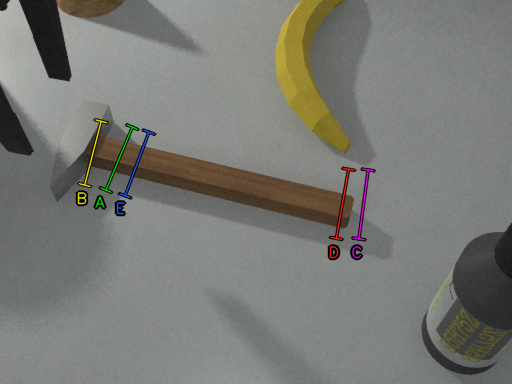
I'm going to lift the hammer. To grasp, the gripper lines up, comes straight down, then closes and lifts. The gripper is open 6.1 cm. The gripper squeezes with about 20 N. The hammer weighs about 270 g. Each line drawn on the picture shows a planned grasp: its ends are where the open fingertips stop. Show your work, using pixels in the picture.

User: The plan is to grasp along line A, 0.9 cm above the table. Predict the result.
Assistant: Open fingertips: (105, 190) and (132, 127)
Way in: clear.
The fingers overlap it by 0.7 cm from their tips.
Width at the pads: 1.9 cm
Once gripped, the pads press on it head-on.
Weight: about 270 g
Center of mass: (100, 147), 1.7 cm horizontally from the middle of where it's gripped
The pads can hold that.
Answer: It's held firmly, and lifts cleanly.
